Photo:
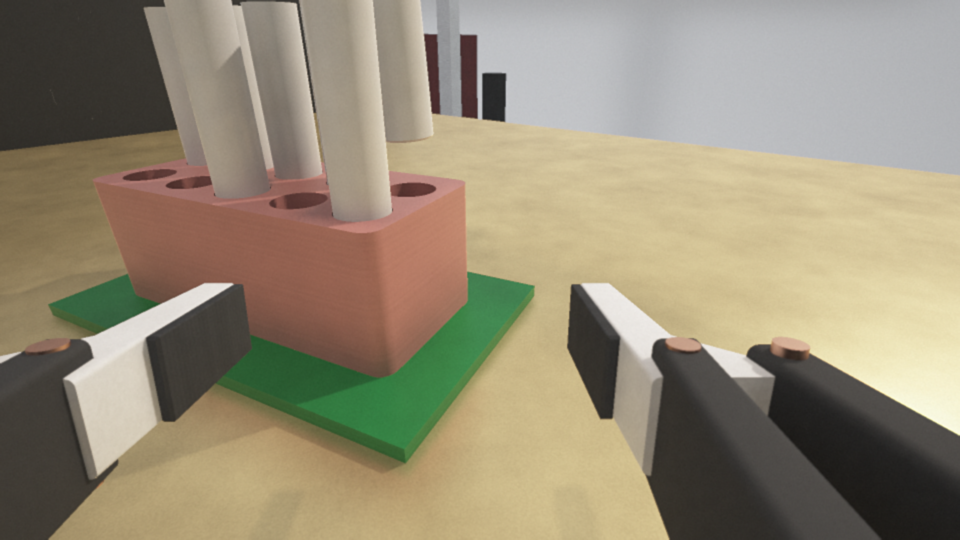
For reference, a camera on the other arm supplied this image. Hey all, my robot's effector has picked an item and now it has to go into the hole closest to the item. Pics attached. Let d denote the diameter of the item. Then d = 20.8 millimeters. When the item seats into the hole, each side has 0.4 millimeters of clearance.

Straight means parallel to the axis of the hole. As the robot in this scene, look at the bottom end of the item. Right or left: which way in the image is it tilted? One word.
right
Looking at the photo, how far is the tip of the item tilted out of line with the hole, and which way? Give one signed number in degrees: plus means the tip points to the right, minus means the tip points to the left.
3°
